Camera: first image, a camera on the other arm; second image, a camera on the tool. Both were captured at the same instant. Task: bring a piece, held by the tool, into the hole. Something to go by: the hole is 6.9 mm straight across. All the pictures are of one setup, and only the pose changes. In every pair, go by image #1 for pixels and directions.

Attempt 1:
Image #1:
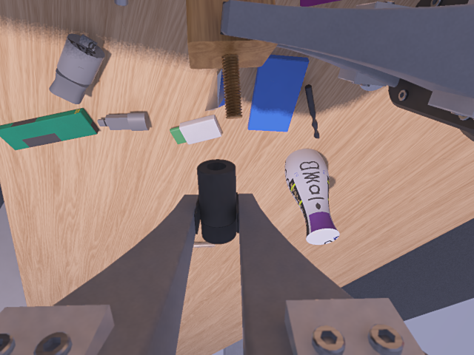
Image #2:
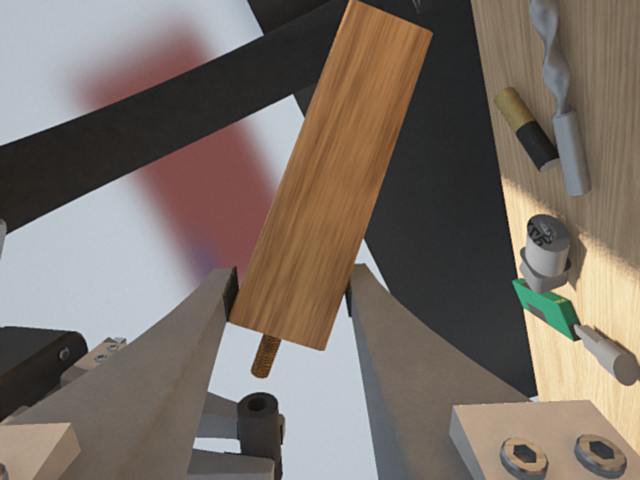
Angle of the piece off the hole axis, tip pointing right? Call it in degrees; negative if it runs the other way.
3
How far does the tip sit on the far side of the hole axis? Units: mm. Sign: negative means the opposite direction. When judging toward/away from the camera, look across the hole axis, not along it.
3.2
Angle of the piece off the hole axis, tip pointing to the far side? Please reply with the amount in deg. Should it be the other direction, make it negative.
-21
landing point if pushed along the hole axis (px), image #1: [234, 162]

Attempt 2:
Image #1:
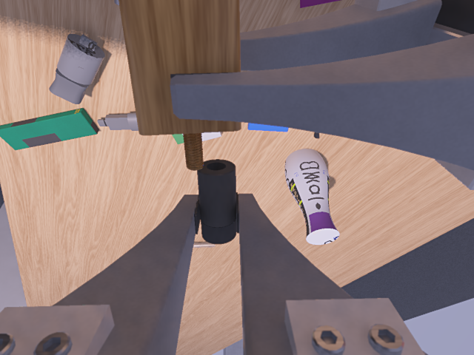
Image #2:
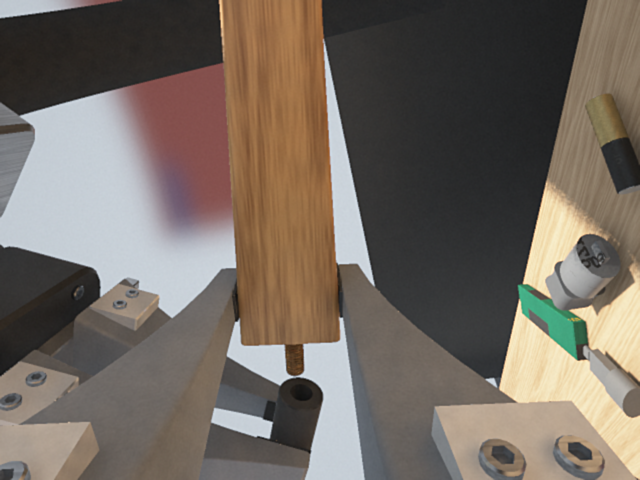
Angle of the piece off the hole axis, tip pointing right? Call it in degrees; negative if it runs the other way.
0
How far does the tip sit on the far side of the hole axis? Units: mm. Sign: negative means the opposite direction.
-2.5
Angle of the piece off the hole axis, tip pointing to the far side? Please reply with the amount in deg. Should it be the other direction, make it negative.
12
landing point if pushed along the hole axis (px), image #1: [195, 170]
